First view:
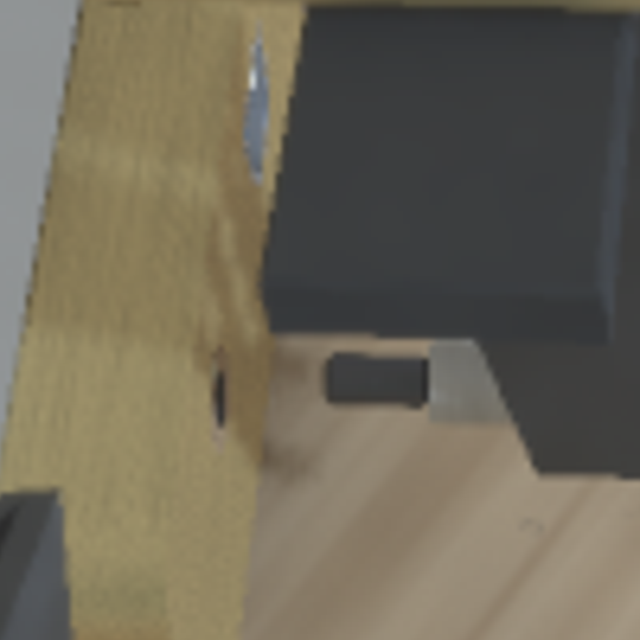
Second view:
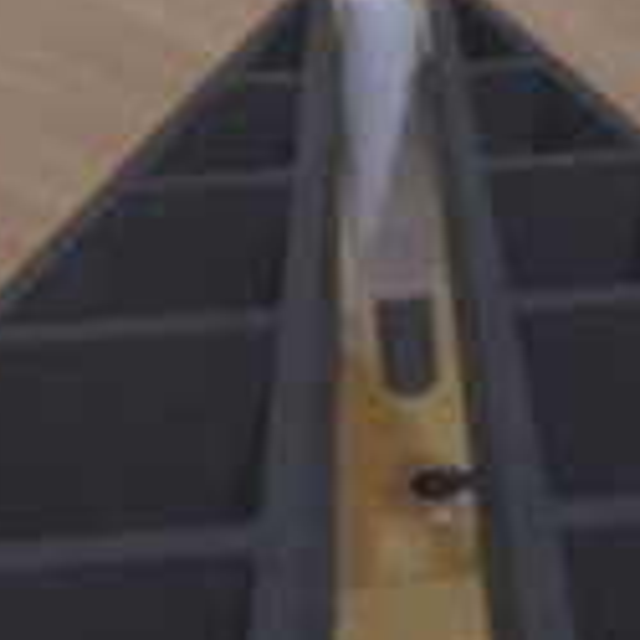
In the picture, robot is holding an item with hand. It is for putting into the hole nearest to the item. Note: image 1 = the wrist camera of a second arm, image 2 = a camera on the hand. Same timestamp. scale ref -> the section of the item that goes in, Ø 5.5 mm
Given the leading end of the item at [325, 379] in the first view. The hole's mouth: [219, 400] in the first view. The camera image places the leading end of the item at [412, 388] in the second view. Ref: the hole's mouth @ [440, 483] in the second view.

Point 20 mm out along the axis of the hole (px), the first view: [413, 403]
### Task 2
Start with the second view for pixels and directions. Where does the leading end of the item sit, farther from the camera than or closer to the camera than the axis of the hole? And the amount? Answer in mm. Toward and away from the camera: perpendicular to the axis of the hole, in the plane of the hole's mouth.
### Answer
Closer, 1 mm
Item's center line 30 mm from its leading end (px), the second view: [382, 80]
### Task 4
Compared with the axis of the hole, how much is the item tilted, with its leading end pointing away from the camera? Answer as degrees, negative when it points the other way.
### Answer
-1
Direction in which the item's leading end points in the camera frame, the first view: [-1.00, -0.02, 0.04]
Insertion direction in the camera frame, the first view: [-1.00, -0.02, 0.05]
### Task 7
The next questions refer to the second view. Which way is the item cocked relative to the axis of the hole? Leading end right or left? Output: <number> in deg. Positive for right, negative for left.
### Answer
0
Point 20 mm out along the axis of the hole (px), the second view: [423, 289]
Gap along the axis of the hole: 11 mm
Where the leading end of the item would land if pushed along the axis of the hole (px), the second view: [421, 493]
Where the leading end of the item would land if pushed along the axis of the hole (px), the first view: [220, 377]
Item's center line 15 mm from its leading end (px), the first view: [470, 382]
